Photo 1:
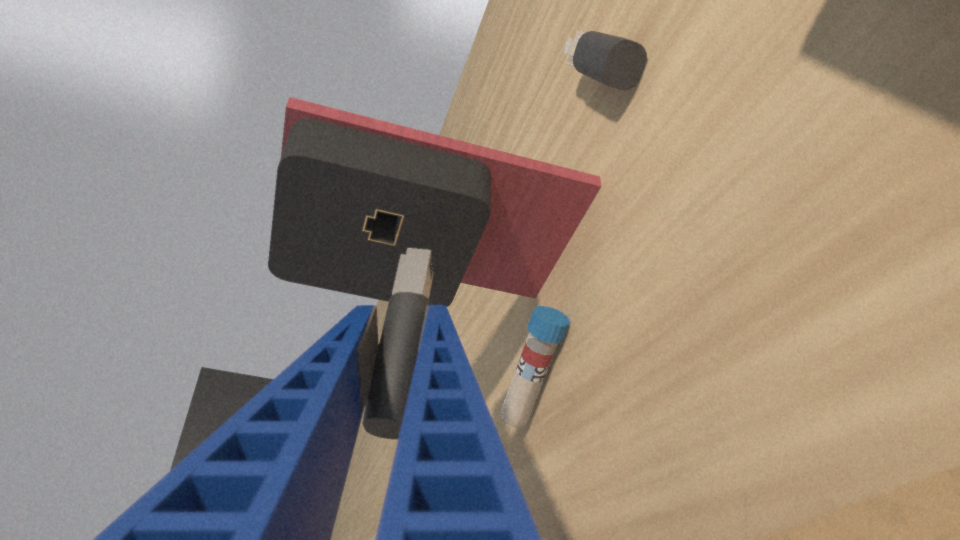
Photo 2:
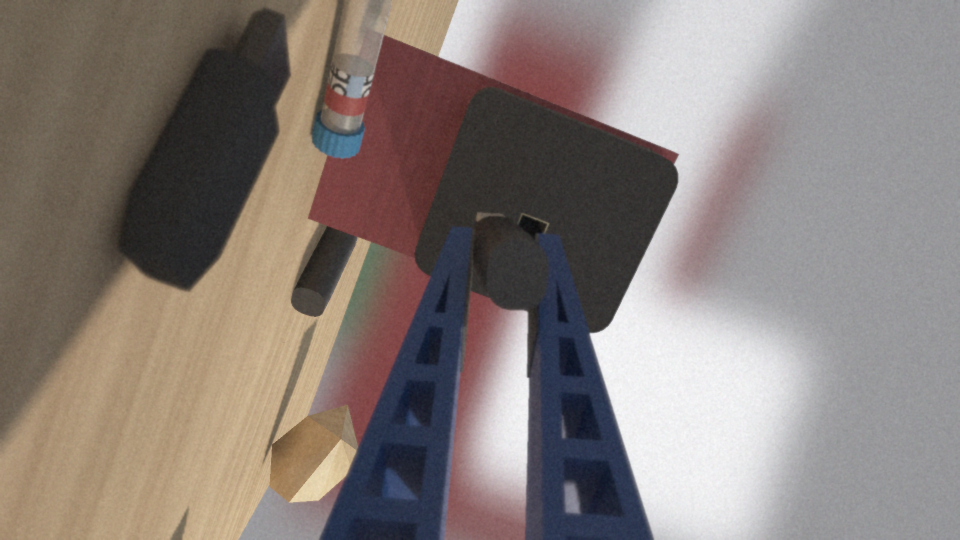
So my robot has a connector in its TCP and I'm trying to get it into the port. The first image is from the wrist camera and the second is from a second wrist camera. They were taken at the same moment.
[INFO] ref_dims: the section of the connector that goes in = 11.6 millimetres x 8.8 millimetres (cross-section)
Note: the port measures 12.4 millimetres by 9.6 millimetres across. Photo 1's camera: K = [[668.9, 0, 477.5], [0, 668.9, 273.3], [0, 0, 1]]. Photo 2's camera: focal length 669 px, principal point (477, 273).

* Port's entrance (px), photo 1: (385, 227)
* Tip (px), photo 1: (420, 260)
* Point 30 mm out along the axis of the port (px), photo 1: (372, 308)
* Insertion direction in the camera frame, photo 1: [0.02, -0.75, 0.66]
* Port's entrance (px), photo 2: (526, 239)
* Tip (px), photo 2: (487, 235)
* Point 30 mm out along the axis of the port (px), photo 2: (534, 273)
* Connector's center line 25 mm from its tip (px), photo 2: (500, 251)
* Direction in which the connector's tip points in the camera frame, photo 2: [-0.09, -0.20, 0.97]
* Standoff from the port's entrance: 9.9 mm
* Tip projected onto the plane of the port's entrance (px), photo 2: (487, 226)
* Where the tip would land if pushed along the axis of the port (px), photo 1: (423, 235)

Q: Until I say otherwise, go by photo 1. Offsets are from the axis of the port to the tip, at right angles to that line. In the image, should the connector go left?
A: Yes

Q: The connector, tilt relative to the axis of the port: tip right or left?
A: Right

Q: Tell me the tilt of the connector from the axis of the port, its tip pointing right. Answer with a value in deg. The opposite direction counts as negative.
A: +4.2

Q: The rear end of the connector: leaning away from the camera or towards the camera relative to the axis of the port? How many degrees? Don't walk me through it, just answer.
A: 7.6 deg away

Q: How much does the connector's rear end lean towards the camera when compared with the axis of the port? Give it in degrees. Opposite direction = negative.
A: -7.6

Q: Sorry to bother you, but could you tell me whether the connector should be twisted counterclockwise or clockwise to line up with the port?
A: Clockwise

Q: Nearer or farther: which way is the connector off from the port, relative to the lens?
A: Farther

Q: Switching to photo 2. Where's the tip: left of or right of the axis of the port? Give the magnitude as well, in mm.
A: 10.6 mm left

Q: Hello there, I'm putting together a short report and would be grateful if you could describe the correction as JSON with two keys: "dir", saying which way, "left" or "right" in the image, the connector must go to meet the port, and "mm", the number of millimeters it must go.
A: {"dir": "right", "mm": 10.6}
